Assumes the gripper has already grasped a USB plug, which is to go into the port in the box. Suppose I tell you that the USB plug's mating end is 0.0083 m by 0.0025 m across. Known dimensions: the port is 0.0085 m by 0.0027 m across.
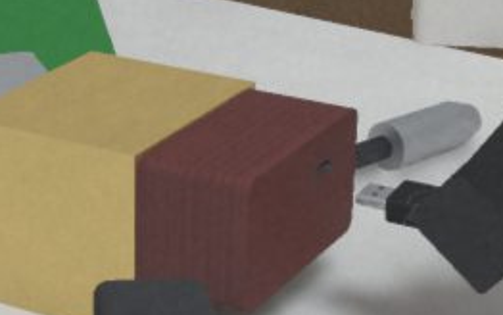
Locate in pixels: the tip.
[362, 193]
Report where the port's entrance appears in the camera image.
[324, 167]
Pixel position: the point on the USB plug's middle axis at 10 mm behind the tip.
[408, 203]
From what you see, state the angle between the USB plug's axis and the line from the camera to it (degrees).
72 degrees
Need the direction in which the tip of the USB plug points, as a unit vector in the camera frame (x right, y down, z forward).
[-0.85, -0.18, 0.49]
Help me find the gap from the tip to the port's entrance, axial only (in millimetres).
10.0 mm
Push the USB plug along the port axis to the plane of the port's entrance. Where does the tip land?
[318, 183]
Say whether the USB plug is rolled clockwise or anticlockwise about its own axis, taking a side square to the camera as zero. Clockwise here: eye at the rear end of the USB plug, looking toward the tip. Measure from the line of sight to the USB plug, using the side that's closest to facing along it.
Anticlockwise
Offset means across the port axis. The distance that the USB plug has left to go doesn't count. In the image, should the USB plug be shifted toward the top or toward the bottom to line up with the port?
Toward the top
